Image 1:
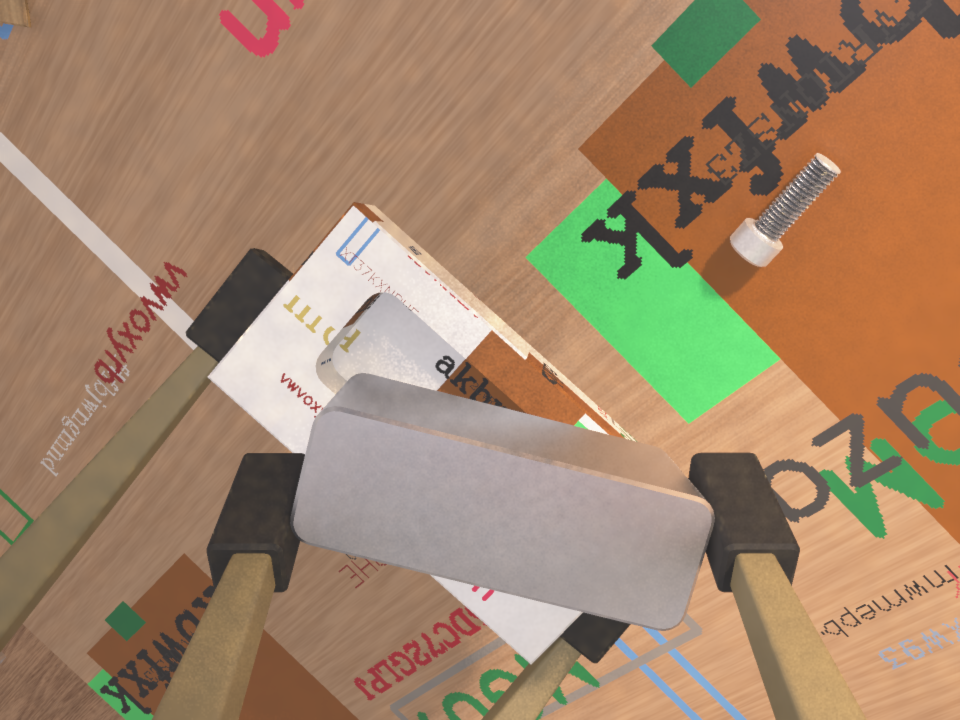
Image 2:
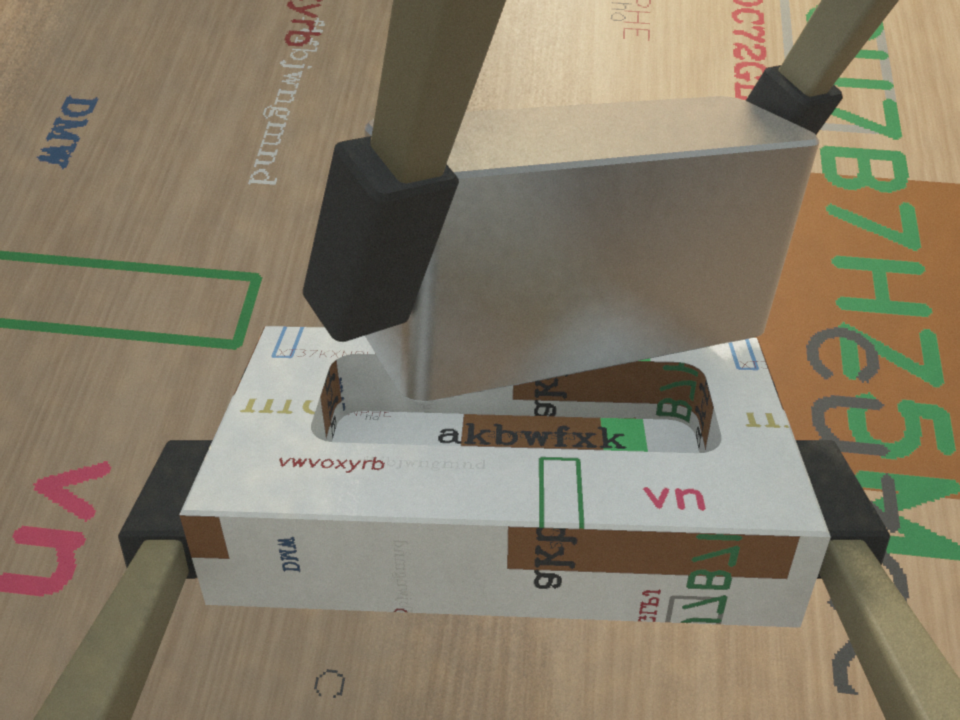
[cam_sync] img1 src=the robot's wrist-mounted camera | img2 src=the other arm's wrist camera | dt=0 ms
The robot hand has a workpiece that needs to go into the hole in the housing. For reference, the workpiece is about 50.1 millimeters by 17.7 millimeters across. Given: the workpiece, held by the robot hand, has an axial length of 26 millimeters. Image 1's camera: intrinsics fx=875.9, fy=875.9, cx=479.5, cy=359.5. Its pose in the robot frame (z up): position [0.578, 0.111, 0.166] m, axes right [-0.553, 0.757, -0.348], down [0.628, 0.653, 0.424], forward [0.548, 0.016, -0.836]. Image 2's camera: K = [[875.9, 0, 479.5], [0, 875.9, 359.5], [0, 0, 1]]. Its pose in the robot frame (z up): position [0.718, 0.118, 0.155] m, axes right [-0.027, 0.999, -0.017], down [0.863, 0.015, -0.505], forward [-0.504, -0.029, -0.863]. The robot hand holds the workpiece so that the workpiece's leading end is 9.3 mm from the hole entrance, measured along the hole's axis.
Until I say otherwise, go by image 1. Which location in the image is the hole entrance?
(462, 432)
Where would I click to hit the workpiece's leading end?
(497, 465)
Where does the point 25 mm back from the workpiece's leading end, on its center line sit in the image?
(502, 519)
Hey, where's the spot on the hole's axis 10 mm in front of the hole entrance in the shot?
(454, 447)
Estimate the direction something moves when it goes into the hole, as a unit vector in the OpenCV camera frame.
[0.10, -0.14, 0.99]
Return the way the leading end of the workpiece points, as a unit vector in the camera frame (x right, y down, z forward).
[0.00, -0.14, 0.99]
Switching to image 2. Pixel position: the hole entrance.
(515, 399)
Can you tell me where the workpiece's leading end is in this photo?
(570, 332)
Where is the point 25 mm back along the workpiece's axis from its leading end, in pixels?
(600, 138)
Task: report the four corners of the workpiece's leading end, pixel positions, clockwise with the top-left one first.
(362, 329), (691, 277), (767, 335), (410, 405)
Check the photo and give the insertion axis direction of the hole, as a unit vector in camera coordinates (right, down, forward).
[0.00, 0.81, 0.59]
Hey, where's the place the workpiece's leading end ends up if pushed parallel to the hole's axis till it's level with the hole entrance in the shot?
(566, 390)
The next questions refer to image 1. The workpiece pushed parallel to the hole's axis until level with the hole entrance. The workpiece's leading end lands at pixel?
(502, 450)
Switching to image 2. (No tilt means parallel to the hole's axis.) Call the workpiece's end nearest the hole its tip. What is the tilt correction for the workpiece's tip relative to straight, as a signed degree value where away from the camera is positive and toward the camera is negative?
+4°
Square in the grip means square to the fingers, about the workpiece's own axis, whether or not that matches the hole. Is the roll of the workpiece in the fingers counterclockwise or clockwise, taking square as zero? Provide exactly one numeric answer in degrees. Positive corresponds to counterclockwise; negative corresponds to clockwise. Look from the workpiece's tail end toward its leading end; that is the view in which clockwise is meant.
-15
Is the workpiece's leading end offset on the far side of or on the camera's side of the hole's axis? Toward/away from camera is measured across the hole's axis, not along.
Far side
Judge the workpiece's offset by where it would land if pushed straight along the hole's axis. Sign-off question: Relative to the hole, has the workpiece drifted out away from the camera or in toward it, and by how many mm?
Out away from the camera, 2 mm
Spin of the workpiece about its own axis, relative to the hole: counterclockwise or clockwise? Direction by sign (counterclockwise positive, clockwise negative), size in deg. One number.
27
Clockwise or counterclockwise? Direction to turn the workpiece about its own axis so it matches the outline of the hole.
Clockwise
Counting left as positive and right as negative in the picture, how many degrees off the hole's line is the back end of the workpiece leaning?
-4°
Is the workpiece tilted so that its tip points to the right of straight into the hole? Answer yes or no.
no
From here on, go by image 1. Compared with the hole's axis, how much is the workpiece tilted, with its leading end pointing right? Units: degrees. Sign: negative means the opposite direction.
-6
